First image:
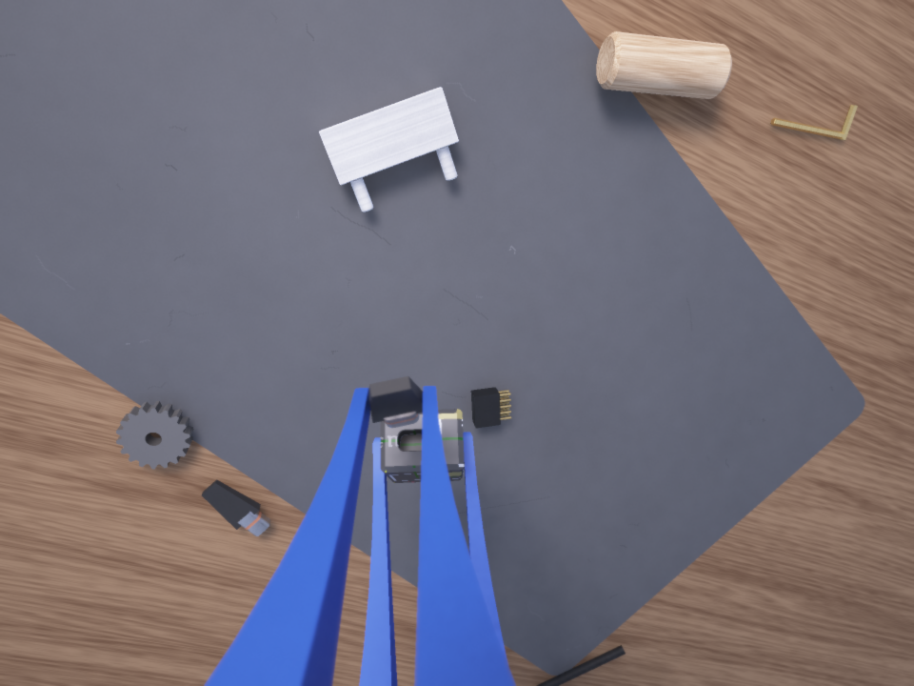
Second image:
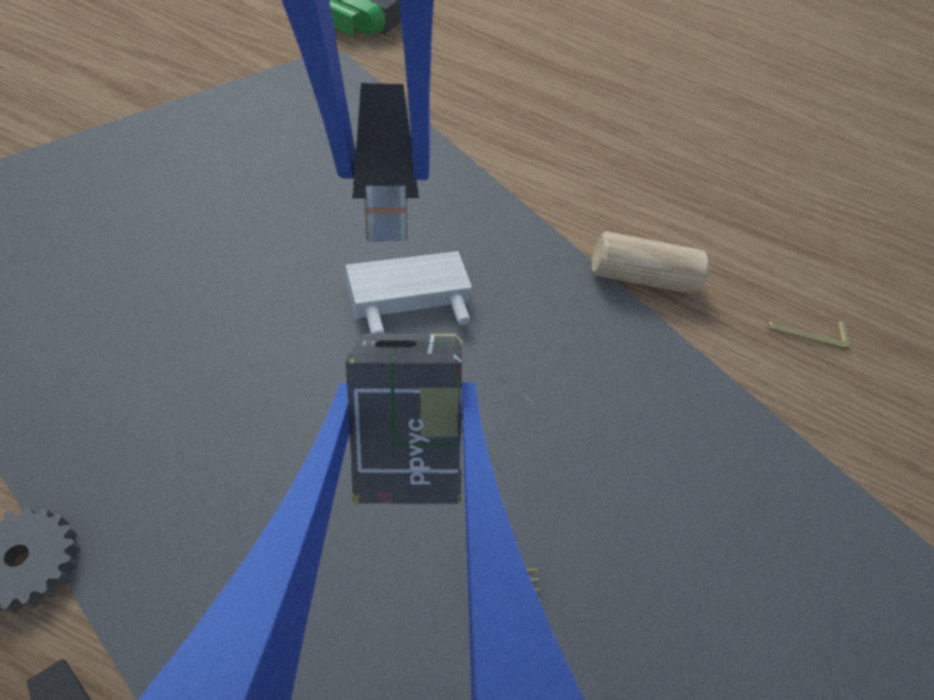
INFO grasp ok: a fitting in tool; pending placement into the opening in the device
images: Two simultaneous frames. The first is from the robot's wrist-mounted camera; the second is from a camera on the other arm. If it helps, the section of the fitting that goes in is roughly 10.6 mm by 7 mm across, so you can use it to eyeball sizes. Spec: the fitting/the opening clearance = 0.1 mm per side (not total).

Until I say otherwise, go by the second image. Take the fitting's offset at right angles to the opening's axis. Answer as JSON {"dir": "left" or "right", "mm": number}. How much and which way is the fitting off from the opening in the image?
{"dir": "left", "mm": 1.5}
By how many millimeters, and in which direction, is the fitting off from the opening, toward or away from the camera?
3.9 mm away from the camera
